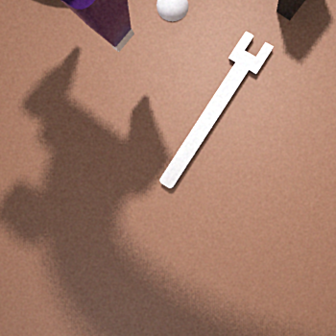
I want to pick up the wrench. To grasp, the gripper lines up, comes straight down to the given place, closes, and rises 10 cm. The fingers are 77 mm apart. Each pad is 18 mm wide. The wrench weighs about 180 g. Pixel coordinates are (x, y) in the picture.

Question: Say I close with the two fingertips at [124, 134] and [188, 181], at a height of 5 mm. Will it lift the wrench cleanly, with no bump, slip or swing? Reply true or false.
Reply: true
